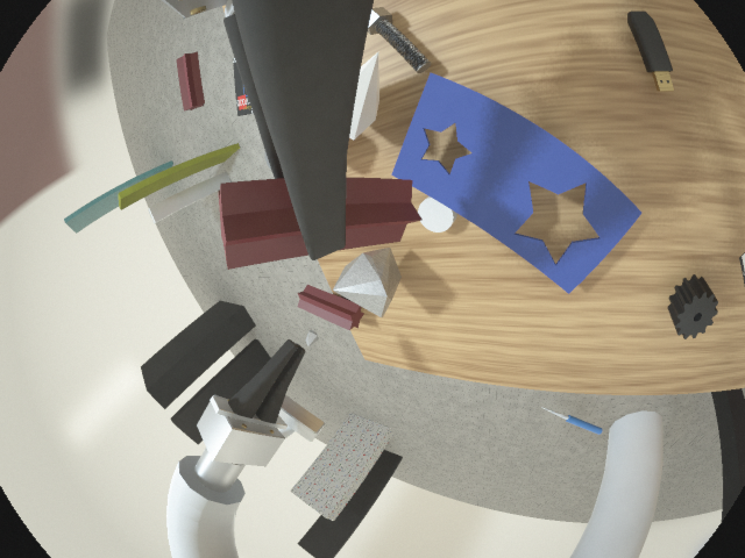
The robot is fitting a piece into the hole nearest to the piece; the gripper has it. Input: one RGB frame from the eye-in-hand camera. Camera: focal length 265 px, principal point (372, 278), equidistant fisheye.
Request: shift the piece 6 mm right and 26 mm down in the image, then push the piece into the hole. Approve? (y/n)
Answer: No. That move goes the wrong way. Tilt the piece's tail end 25° right and 11° down in the image, pivoting on its tip. Move the piece 6 mm right and 26 mm up in the image. Then slide it straight in.
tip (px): (399, 208)
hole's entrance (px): (443, 147)
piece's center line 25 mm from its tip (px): (356, 210)
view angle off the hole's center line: 18°
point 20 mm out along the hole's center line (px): (433, 152)
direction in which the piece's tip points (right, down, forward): [0.82, -0.19, 0.55]
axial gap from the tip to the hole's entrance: 45 mm
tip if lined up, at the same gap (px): (414, 159)
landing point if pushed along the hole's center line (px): (430, 185)
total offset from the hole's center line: 27 mm
